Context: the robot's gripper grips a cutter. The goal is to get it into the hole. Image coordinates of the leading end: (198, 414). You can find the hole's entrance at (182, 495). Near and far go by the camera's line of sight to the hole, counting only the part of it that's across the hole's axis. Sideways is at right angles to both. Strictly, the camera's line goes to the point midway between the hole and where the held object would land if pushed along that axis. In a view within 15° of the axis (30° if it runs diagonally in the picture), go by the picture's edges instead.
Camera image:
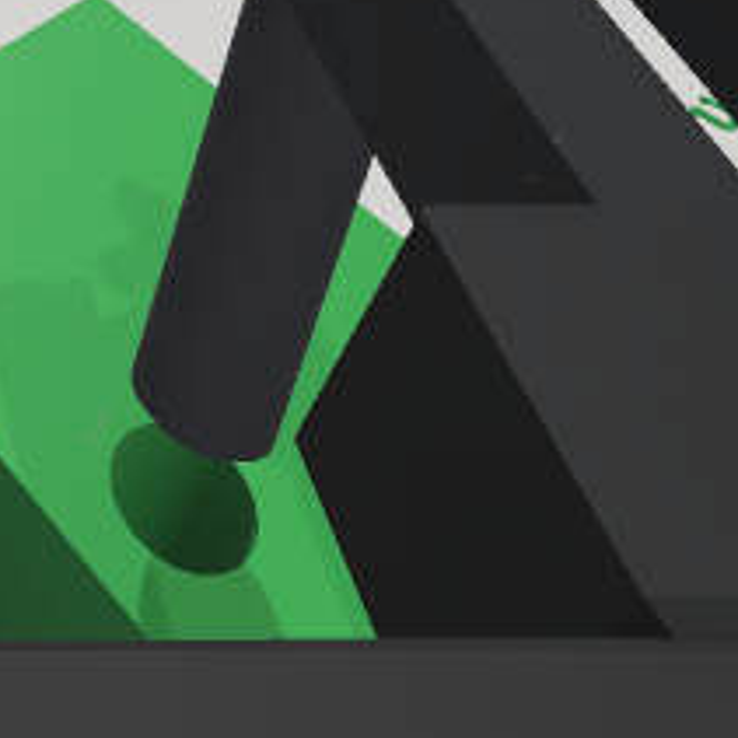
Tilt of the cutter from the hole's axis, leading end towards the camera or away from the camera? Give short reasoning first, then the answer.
If it were straight, the cutter would be seen about 33° from end-on
It's seen about 53° from end-on
Its top leans 53 - 33 = 20° away from the camera, so its leading end points towards the camera
Final answer: Towards

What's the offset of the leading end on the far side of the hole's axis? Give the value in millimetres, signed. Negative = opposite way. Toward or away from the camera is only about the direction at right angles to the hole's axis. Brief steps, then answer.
Leading end at (198, 414), hole at (182, 495)
Gap along the axis ≈ 10.7 mm
Pushed straight in, it lands at (172, 469)
Its miss has a component of 15.8 px away from the camera
Scale that way ≈ 9.1 px/mm
Offset = 15.8 / 9.1 = 1.7 mm
Final answer: 1.7

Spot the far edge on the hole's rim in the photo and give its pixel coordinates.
(208, 440)

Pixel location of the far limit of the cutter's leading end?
(214, 386)

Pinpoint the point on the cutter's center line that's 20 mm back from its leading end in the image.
(255, 237)

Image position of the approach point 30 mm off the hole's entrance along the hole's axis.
(265, 328)

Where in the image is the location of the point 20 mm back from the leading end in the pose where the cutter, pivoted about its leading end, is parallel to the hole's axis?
(253, 296)
